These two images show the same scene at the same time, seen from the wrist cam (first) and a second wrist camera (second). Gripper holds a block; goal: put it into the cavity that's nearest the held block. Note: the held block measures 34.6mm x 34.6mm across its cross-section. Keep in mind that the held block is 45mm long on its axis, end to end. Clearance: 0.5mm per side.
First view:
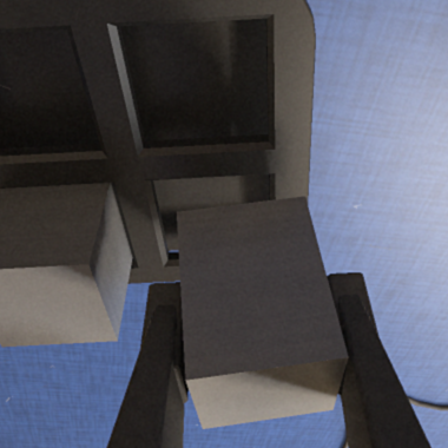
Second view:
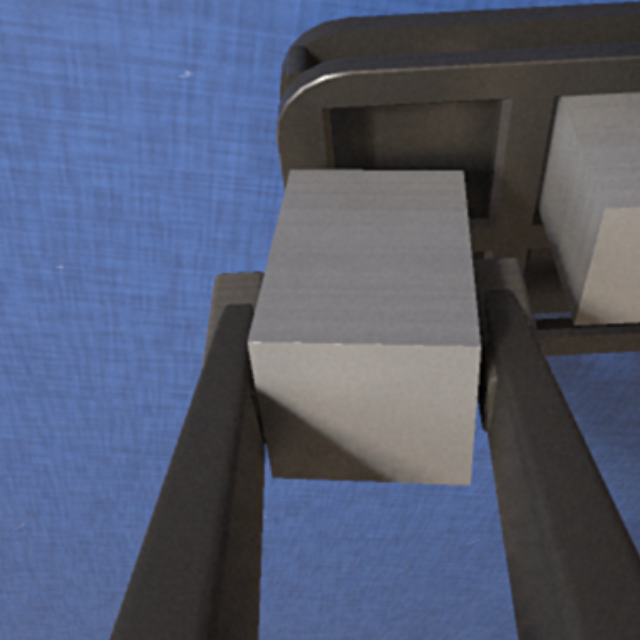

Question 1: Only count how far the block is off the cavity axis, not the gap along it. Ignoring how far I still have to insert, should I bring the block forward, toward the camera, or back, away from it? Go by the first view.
I should bring it back.

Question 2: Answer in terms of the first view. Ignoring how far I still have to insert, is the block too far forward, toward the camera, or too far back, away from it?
It's too far forward.

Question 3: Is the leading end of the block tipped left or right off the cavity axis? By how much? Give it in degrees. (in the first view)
6° left

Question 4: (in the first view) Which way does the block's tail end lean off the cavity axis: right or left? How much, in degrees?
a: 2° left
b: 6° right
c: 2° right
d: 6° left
b

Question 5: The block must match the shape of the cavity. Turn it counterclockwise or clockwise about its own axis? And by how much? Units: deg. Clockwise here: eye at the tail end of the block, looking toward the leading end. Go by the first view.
0°

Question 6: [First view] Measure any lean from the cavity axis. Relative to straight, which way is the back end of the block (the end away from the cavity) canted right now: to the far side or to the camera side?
Far side

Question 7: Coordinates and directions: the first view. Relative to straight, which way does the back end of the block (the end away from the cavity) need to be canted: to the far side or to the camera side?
Camera side

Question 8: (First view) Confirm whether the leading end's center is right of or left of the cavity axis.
Right

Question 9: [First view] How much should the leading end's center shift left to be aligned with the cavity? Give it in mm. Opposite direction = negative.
8.9
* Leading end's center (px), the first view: (244, 241)
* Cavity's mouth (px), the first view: (214, 223)
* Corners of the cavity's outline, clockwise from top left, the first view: (149, 183), (270, 177), (271, 258), (167, 263)
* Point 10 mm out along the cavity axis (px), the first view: (214, 246)
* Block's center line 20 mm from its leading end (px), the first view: (253, 301)
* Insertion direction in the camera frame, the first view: [-0.03, -0.67, 0.74]
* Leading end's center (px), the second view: (378, 237)
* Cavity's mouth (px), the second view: (415, 172)
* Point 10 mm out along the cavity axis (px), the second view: (420, 204)
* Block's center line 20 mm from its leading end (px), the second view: (373, 305)
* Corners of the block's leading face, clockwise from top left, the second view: (290, 170), (463, 170), (457, 297), (304, 295)
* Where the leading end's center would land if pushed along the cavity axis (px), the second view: (374, 192)
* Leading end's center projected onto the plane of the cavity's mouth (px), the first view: (242, 209)
